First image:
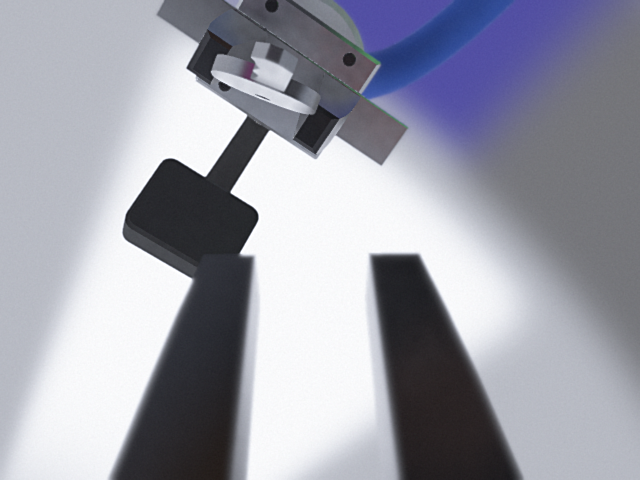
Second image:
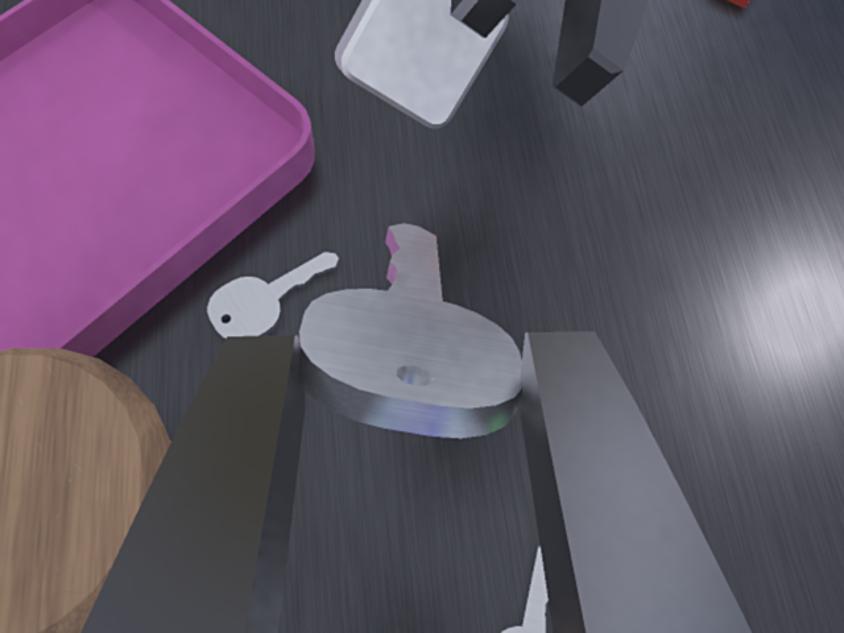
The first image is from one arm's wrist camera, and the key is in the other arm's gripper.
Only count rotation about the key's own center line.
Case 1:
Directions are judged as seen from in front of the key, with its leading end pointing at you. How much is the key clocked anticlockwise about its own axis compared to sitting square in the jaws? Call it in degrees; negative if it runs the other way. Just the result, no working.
12

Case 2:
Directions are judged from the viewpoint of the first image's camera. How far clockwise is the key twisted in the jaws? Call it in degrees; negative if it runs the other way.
-12

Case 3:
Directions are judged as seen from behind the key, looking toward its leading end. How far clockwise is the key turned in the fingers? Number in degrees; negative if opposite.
12
